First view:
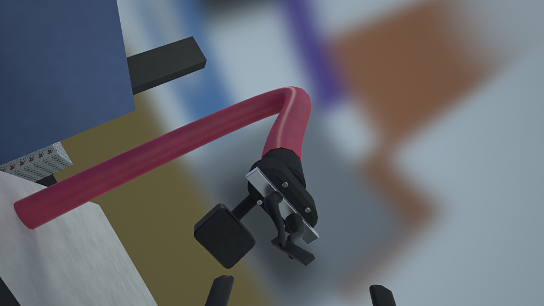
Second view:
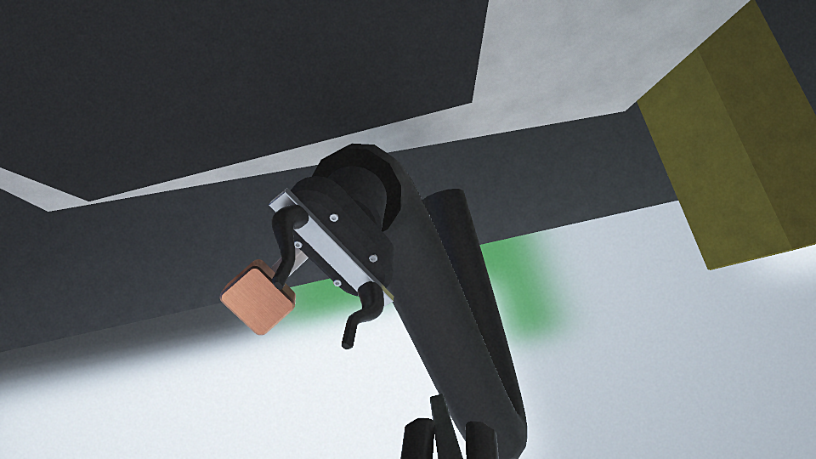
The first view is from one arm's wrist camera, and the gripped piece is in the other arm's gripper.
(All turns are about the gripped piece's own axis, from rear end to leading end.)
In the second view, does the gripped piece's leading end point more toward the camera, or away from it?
away
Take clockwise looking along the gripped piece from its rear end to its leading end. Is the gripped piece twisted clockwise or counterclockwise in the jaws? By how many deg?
16.5° counterclockwise
